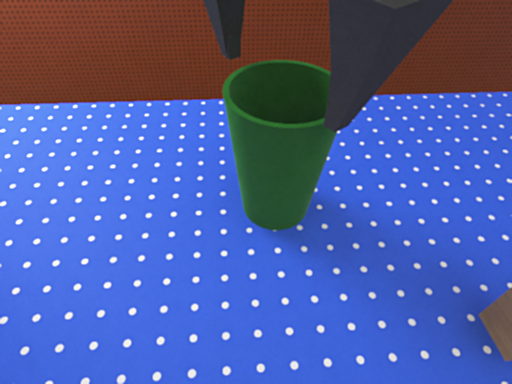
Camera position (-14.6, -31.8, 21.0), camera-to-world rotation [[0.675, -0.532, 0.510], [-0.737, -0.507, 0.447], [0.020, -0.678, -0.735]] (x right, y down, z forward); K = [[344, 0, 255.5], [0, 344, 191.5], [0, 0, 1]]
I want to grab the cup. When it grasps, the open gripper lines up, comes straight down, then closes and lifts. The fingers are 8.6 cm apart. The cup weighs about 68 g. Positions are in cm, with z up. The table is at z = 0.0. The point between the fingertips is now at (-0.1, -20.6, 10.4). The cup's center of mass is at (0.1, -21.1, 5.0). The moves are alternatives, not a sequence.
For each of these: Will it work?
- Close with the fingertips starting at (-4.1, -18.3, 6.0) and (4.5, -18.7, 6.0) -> Yes.
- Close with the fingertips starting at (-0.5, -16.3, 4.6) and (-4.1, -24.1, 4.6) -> Yes.
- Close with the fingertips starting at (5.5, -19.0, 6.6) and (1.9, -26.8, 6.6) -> No.
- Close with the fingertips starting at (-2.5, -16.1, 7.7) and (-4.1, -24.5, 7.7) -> No.
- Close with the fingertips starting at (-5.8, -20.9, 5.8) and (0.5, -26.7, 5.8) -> No.
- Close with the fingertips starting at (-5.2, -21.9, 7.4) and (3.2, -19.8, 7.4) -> No.
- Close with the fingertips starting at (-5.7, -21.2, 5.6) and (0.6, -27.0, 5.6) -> No.
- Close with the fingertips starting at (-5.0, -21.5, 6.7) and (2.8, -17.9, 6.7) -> Yes.
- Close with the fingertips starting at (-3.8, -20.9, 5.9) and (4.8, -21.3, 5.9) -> Yes.
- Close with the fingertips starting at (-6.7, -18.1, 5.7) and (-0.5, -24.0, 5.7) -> No.
